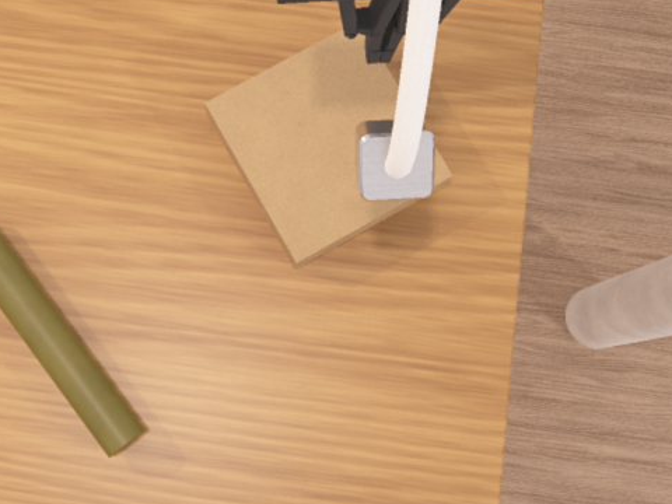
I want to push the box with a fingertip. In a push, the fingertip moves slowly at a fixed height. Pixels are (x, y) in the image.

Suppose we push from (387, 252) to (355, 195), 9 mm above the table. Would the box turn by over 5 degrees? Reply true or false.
false
